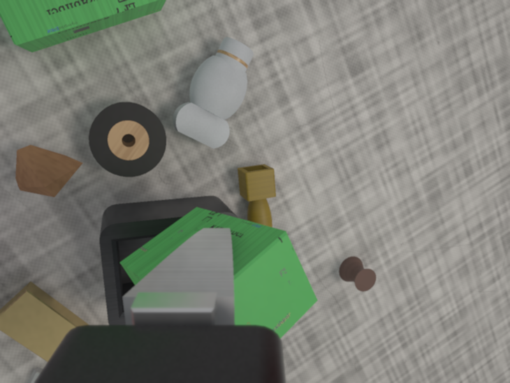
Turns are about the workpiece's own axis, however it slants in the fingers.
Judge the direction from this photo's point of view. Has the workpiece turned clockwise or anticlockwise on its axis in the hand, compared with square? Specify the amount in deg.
anticlockwise, 22 degrees
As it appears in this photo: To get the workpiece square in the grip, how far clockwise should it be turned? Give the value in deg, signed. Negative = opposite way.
22
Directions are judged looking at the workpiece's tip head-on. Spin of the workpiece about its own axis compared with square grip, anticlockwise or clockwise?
clockwise
